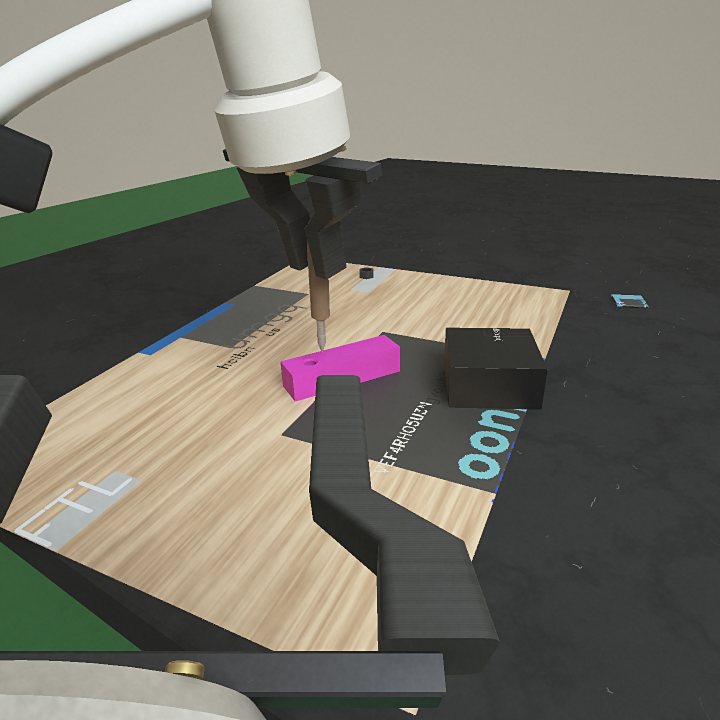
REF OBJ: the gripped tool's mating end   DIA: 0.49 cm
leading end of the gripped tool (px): (322, 352)
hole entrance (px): (310, 361)
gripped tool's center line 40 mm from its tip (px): (319, 293)
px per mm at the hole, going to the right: 1.7
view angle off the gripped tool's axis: 53.1°
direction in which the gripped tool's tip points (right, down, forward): [0.00, 0.79, 0.61]
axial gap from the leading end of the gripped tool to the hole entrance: 1.01 cm
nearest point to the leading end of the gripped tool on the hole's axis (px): (308, 347)
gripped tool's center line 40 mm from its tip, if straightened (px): (317, 288)
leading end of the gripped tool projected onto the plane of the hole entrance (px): (323, 367)
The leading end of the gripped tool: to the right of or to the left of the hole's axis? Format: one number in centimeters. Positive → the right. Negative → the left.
0.76
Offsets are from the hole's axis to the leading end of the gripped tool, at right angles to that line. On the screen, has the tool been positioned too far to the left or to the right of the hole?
It has been positioned too far to the right.
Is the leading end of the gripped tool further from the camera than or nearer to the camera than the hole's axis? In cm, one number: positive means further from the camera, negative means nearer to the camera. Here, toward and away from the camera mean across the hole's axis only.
-0.80
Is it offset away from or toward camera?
Toward
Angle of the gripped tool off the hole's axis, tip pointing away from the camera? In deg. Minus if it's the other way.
9.7
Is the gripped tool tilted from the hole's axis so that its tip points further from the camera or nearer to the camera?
further
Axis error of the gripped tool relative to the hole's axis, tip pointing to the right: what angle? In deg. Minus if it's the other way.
-0.9
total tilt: 9.7°
